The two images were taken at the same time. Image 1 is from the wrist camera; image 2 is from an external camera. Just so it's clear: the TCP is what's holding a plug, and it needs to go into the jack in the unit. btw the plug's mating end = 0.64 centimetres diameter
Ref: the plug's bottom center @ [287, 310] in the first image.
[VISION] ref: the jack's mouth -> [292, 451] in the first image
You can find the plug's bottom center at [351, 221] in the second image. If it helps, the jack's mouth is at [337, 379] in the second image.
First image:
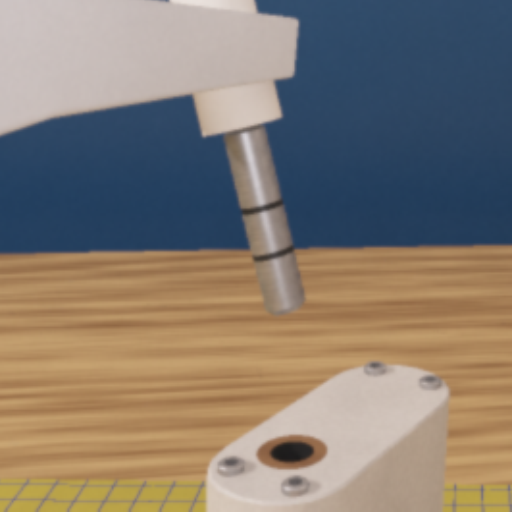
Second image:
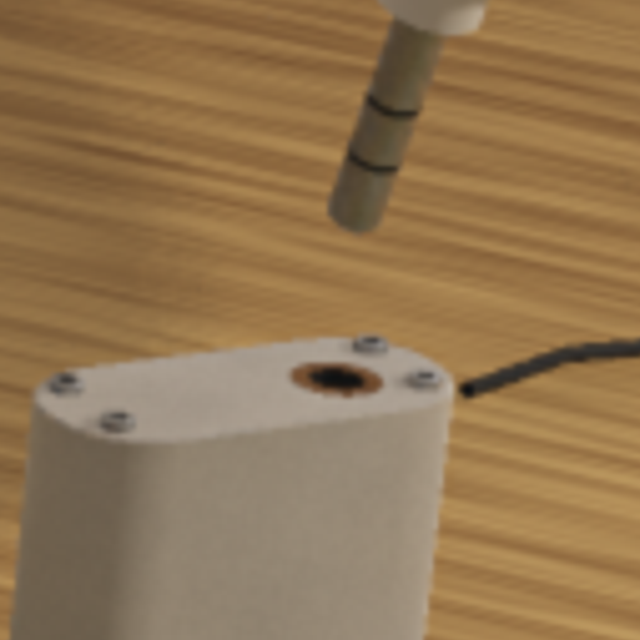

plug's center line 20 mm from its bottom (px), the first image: [257, 187]
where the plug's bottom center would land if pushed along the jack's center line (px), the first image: [282, 436]
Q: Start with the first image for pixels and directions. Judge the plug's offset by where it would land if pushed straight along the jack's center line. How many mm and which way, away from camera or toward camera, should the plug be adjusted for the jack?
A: 5.2 mm toward the camera.
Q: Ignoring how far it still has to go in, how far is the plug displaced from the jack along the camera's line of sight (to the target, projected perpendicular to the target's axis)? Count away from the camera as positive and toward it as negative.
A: +5.2 mm
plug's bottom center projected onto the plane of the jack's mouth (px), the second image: [331, 396]
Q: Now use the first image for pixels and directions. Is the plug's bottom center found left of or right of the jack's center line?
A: left
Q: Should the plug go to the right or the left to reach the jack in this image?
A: The right
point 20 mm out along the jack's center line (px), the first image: [296, 329]
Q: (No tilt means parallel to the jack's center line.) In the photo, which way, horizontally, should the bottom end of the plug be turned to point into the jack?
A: Left
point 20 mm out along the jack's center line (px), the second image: [355, 215]
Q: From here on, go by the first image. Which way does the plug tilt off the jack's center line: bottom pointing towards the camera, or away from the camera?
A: towards
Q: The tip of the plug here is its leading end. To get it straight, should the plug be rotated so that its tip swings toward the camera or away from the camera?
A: Away from the camera
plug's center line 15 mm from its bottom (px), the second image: [389, 113]
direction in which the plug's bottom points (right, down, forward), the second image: [-0.34, 0.83, 0.45]
